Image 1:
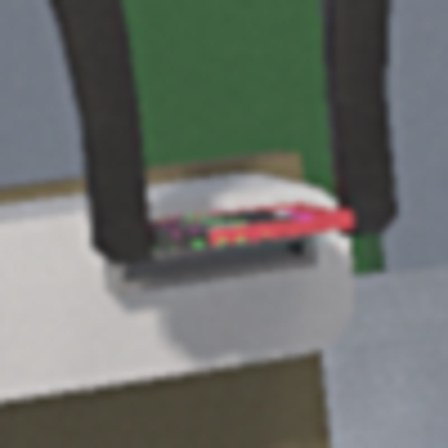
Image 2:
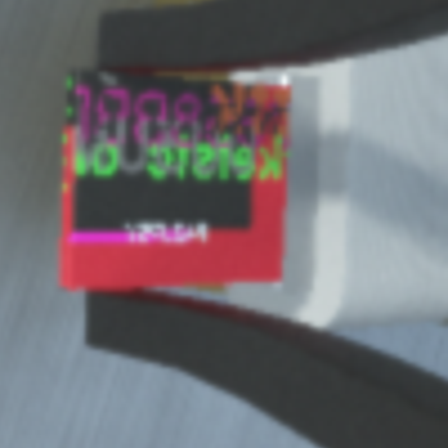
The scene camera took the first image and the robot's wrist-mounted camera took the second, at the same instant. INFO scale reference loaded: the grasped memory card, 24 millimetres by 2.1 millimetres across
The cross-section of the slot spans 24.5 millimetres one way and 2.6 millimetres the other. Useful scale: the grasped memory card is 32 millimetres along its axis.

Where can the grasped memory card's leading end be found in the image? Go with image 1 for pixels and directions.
(213, 219)
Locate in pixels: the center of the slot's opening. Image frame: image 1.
(215, 261)
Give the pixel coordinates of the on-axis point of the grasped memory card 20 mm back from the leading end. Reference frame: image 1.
(239, 227)
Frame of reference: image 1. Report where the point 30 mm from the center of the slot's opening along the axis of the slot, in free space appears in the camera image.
(255, 278)
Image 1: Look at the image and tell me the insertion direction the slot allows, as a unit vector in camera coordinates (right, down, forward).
[-0.35, 0.01, 0.94]
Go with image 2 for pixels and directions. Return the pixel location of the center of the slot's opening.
(265, 182)
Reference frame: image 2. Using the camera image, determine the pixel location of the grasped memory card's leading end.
(281, 183)
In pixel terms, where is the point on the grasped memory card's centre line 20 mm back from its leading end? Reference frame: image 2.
(154, 181)
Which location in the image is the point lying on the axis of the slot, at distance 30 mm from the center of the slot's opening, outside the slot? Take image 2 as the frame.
(71, 178)
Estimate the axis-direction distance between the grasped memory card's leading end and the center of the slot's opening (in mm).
3
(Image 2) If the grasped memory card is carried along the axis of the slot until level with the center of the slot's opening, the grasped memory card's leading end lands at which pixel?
(296, 183)
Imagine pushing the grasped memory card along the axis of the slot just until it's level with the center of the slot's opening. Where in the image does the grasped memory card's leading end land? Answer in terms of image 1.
(209, 218)
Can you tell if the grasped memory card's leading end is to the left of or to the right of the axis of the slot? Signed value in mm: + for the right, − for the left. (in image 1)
-1
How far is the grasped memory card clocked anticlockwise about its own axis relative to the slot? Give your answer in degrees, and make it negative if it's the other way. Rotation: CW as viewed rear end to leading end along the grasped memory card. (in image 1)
-1
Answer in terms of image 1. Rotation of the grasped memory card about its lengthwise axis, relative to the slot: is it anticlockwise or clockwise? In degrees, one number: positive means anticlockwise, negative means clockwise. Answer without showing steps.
-1
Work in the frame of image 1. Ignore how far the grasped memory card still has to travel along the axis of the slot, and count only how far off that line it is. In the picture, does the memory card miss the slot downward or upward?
It misses upward in the picture.
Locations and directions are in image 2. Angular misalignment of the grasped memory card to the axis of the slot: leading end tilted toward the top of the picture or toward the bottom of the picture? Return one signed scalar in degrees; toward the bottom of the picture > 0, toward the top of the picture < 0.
0
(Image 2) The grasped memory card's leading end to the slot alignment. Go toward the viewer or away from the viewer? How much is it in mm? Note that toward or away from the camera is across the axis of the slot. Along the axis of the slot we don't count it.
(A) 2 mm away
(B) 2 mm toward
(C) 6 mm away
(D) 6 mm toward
C
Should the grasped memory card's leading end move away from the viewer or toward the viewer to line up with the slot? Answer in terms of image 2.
away
